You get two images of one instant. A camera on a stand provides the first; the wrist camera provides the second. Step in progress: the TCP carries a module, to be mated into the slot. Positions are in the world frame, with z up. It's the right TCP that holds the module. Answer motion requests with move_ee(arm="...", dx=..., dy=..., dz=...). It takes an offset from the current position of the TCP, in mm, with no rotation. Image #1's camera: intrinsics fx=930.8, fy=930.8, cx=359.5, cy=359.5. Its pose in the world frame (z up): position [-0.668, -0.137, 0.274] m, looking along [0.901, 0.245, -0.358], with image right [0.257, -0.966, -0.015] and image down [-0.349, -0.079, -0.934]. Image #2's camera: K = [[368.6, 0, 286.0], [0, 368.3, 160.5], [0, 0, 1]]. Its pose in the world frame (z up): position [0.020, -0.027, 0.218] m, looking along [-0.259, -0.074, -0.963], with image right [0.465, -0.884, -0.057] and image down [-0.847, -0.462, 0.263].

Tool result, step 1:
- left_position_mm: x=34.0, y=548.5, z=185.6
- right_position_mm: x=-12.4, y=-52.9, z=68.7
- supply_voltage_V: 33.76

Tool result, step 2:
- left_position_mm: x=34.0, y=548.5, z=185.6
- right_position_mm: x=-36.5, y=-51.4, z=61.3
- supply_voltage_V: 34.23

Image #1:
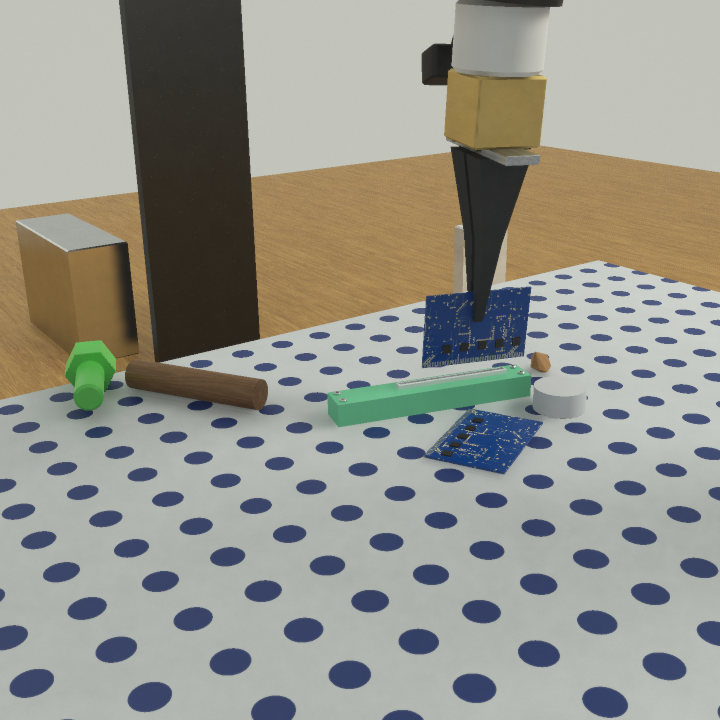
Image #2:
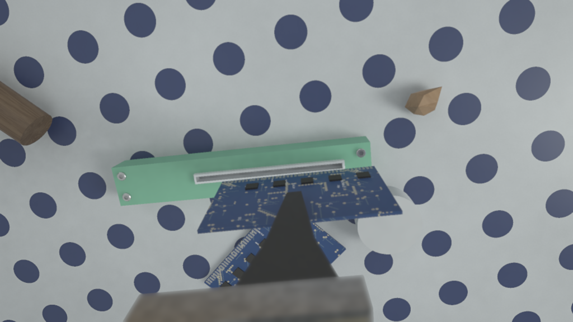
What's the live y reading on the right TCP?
-51.4
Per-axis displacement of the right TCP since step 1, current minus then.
x=-24.1, y=1.5, z=-7.4
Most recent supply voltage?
34.23 V
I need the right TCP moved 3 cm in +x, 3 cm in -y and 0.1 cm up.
move_ee(arm="right", dx=30.0, dy=-30.0, dz=1.0)
